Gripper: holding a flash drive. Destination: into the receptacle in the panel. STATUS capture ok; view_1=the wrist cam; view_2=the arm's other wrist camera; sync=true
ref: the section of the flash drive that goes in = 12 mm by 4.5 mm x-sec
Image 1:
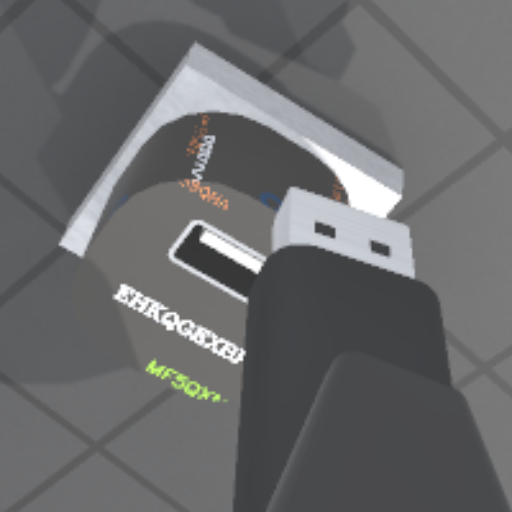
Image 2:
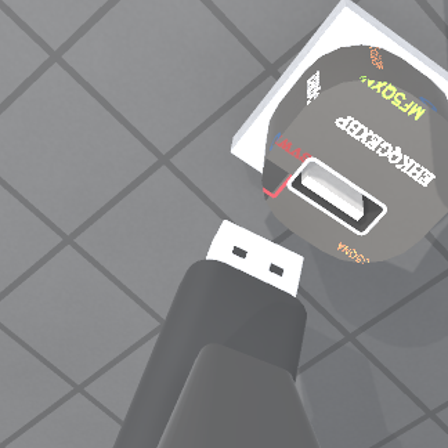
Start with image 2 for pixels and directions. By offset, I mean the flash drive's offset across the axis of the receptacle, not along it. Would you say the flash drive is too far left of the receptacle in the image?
Yes

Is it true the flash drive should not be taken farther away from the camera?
Yes

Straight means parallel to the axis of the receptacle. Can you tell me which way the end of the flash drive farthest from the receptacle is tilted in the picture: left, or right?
Left

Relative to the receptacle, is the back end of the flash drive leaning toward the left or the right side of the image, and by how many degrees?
Toward the left side, 6 degrees

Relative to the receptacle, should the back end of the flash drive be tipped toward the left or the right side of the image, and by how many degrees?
Toward the right side, 6 degrees

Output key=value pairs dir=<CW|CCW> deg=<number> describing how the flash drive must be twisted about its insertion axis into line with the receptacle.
dir=CW deg=11
